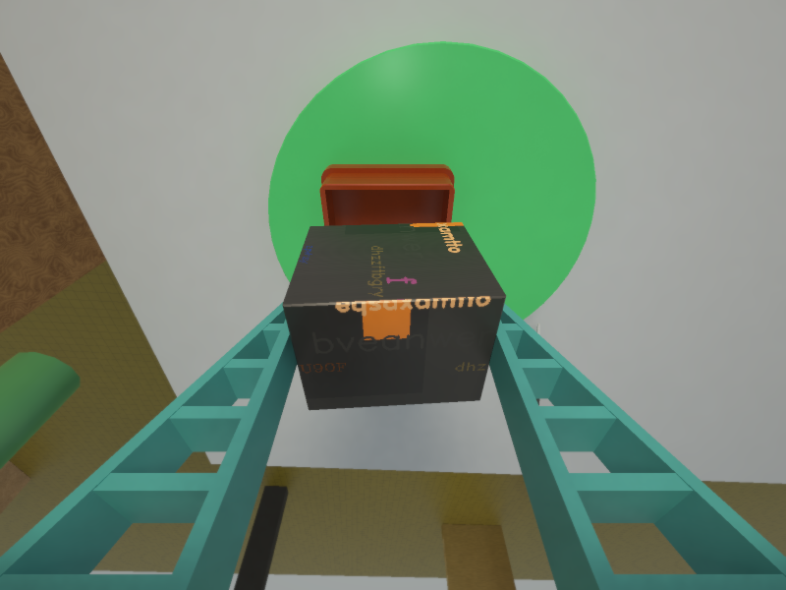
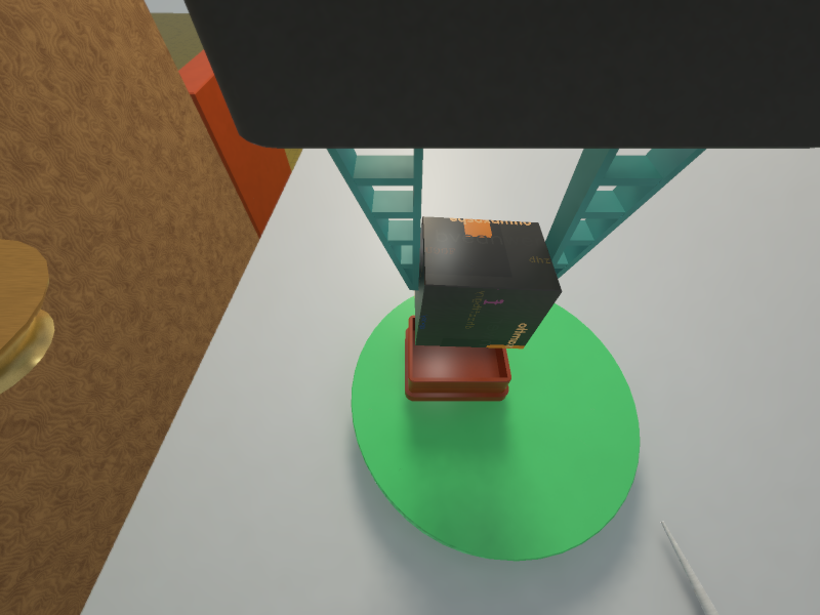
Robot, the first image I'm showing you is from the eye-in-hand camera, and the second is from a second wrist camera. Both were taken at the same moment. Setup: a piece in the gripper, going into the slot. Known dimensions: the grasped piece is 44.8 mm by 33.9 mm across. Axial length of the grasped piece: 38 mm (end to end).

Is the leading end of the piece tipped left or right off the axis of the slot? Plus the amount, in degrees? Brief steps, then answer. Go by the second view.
Leading end at (465, 313)
30 mm back along its center line: (481, 267)
If it were straight, that would be at (476, 267)
The difference has a component of 5.1 px right
At about 2.75 px/mm, that's 5.1 / 2.75 = 1.9 mm
Its tail end leans asin(1.9 / 30) = 4° that way, so its leading end points left
Answer: 4° left
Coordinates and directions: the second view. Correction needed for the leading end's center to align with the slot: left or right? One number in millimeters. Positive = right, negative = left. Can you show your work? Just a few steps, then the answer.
Leading end at (465, 313), slot at (457, 346)
Gap along the axis ≈ 29.2 mm
Pushed straight in, it lands at (457, 346)
Its miss has a component of 0.6 px right
Scale that way ≈ 1.98 px/mm
Offset = 0.6 / 1.98 = 0.3 mm
Answer: -0.3
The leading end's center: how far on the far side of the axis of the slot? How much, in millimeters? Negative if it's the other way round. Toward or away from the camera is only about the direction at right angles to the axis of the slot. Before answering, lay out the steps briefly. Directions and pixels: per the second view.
The second view: leading end at (465, 313), slot at (457, 346)
The first view: leading end at (387, 272), slot at (387, 233)
Let g be the gap along the axis, d the offset away from the second view's camera, and s the offset to the right in the second view
s ≈ 0.3 mm
In the second view it looks 14.6 mm out along the axis: 0.5 g + 0.86 d = 14.6
In the first view it looks 12.6 mm out along the axis: 0.42 g - 0.88 d + 0.22 s = 12.6
Solving: g = 29.5 mm, d = -0.2 mm
Answer: -0.2
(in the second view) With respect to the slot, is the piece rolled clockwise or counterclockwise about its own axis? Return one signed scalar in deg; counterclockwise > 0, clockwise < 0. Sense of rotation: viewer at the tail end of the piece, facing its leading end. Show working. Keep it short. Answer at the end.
Across its leading end, its midline runs from (414, 311) to (515, 315)
Matched to the slot, that would run from (414, 311) to (515, 315)
So it's rolled about 0°
Answer: 0
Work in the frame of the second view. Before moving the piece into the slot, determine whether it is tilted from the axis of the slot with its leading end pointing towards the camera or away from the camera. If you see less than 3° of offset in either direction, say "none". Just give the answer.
none
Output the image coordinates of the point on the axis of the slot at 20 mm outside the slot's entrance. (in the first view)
(387, 258)
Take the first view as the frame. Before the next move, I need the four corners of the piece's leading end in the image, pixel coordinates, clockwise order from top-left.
(310, 225), (461, 221), (450, 311), (324, 316)
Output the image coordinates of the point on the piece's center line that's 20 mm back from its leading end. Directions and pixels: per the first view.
(391, 310)
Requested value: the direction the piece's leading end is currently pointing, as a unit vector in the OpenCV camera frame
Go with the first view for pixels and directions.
[-0.07, -0.58, 0.81]
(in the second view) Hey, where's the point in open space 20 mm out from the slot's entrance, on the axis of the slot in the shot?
(462, 324)
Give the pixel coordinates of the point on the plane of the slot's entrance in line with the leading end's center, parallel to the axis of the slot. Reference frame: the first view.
(388, 234)
